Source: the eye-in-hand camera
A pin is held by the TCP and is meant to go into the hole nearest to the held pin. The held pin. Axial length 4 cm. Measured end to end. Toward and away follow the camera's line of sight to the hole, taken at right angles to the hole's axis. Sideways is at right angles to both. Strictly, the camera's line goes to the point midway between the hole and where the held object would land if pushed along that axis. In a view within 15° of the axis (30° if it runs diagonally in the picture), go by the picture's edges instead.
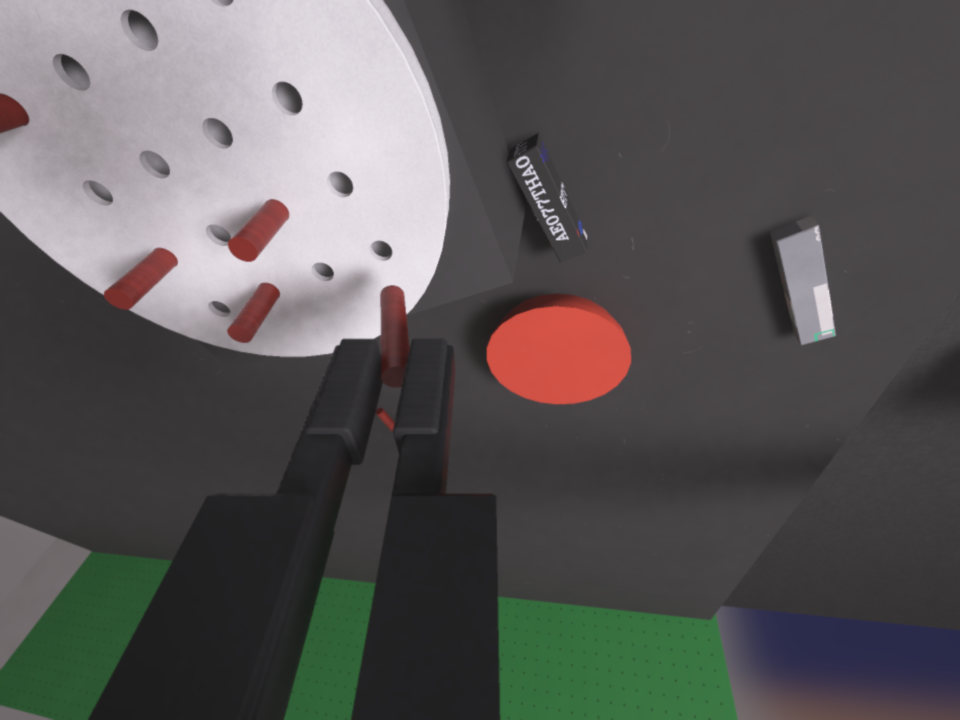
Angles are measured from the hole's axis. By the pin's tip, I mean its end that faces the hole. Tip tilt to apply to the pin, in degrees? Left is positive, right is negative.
-10°
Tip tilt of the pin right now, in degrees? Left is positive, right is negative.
+10°
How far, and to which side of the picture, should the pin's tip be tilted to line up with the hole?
10° to the right
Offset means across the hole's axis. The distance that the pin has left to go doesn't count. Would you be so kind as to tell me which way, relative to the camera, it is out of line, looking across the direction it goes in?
Away from the camera
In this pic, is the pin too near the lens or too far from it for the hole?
Too far
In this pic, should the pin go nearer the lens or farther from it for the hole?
Nearer
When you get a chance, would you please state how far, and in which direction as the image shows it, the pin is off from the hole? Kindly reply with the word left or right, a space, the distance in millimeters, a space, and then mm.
right 8.6 mm
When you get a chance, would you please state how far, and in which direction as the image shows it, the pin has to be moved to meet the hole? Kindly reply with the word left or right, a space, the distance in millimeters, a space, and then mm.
left 8.6 mm
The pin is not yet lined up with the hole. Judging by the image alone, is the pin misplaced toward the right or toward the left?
Toward the right
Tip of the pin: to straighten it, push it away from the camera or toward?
Toward
